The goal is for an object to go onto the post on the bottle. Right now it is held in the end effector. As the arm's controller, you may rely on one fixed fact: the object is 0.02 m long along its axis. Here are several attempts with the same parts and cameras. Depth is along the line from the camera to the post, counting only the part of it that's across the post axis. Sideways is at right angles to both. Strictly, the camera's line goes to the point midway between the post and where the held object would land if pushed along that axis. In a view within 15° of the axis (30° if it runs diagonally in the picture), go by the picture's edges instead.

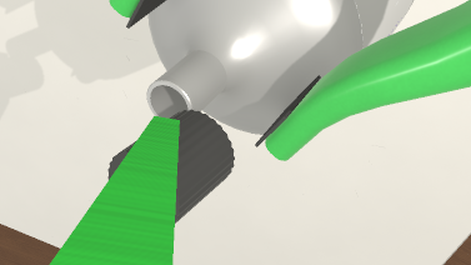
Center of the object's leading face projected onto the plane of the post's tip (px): [202, 144]

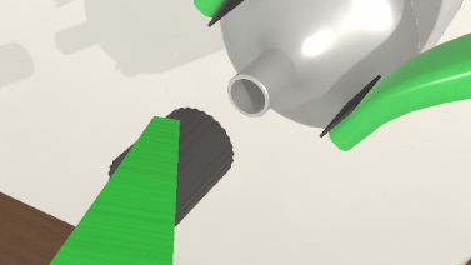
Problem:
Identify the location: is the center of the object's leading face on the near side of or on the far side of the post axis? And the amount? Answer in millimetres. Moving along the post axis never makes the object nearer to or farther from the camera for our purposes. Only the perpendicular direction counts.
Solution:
0 mm
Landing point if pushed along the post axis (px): [247, 96]

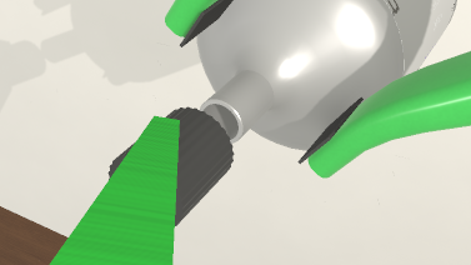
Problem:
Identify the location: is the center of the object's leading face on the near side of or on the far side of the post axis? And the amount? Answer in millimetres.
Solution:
0 mm
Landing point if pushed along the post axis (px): [220, 122]

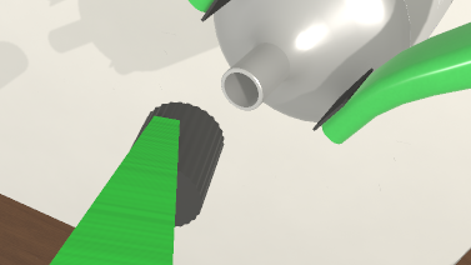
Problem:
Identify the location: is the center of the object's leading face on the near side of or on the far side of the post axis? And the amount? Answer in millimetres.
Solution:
1 mm to the far side
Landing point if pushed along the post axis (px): [235, 87]

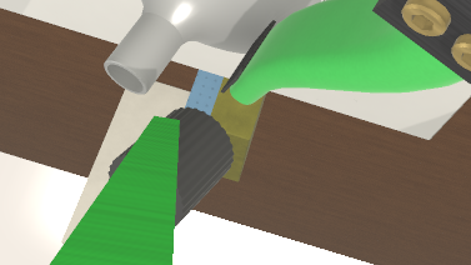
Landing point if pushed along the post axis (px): [213, 120]

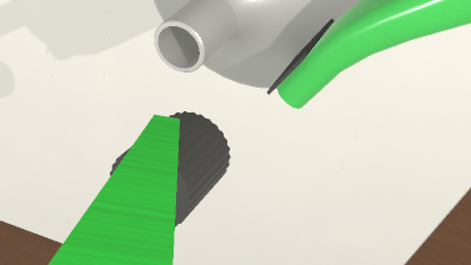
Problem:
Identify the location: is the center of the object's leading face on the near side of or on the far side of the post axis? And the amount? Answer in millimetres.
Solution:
17 mm to the far side
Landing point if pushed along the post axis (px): [196, 144]

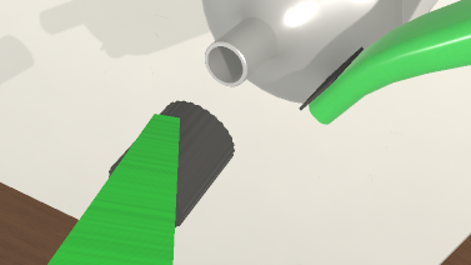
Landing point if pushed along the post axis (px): [244, 91]

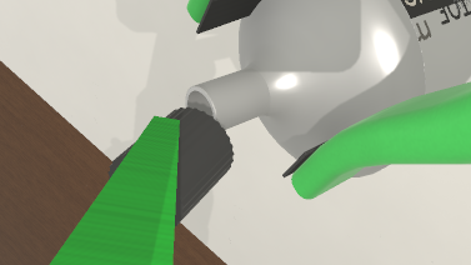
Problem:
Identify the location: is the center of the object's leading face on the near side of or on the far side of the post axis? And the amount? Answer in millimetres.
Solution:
0 mm
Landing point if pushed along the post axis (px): [210, 137]
